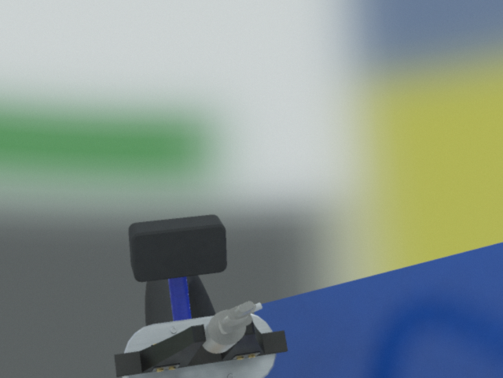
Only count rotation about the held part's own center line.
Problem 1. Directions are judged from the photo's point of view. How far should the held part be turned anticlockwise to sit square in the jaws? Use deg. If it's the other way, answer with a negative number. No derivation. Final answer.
-15
